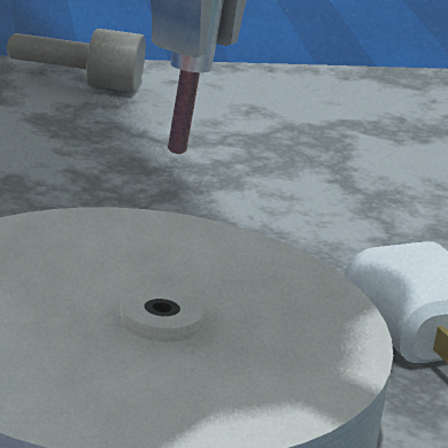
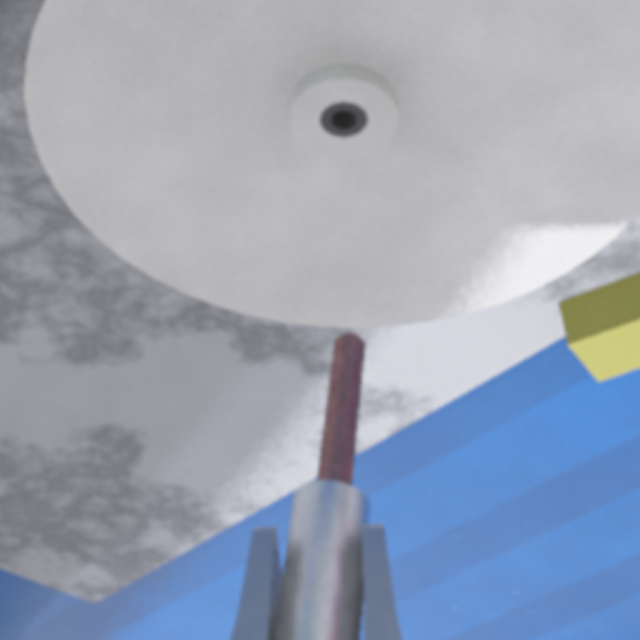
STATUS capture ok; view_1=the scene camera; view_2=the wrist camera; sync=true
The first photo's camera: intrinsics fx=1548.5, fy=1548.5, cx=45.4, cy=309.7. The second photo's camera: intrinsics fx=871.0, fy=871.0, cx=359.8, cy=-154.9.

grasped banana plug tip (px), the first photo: [176, 151]
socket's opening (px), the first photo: [162, 307]
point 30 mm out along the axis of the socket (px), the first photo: [175, 181]
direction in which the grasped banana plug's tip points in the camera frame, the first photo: [-0.12, 0.91, 0.40]
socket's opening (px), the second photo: [343, 119]
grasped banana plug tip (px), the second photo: [350, 339]
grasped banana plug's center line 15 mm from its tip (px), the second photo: [335, 470]
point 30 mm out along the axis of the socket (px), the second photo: [343, 289]
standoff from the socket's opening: 37 mm
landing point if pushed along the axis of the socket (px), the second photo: [349, 118]
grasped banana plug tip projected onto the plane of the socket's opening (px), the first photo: [160, 309]

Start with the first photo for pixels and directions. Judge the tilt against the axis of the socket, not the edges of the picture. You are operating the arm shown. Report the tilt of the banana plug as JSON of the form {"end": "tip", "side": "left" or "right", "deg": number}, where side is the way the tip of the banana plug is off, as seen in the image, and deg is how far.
{"end": "tip", "side": "left", "deg": 4}

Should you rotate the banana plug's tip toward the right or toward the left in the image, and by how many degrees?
Toward the right, 4°

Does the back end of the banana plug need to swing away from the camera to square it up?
No

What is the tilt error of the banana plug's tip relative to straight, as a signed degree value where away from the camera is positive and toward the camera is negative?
-6°

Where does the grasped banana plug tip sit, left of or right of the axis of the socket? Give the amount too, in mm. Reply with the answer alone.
0 mm

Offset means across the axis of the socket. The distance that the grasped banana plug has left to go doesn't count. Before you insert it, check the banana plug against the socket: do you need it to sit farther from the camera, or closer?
Farther

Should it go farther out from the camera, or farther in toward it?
Farther out from the camera, 1 mm.
